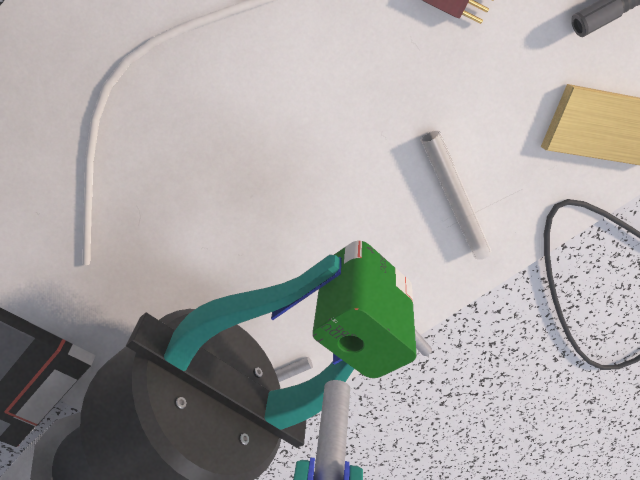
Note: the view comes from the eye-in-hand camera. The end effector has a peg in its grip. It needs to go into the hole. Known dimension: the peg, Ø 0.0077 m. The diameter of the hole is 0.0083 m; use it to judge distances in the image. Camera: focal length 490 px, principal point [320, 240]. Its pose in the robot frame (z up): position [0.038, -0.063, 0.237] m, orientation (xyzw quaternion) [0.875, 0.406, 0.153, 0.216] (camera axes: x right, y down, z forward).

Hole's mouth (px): [351, 344]
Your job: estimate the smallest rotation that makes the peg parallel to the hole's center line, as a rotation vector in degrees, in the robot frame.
[-2, -1, 0]
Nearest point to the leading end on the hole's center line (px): [347, 395]
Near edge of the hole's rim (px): [351, 336]
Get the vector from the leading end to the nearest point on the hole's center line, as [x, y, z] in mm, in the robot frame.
[4.9, 0.2, 0.0]
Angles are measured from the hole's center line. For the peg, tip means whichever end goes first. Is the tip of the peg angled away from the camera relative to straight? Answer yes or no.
no
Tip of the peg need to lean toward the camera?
No
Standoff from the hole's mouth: 19 mm
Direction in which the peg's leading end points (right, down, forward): [0.11, -0.66, 0.75]
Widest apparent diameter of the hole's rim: 25 px
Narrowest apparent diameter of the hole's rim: 16 px
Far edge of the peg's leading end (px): [337, 394]
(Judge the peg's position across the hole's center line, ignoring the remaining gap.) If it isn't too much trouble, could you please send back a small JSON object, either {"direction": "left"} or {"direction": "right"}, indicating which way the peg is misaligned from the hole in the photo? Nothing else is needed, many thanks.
{"direction": "left"}
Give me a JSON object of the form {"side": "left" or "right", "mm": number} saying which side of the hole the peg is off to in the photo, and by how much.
{"side": "left", "mm": 3}
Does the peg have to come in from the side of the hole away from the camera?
No
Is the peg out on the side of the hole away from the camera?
No
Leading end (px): [337, 387]
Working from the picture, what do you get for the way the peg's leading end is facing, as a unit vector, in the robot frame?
[-0.02, 0.28, -0.96]
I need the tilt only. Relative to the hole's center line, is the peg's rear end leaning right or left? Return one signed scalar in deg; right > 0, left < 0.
-1
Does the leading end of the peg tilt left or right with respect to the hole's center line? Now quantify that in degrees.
Right, 1°
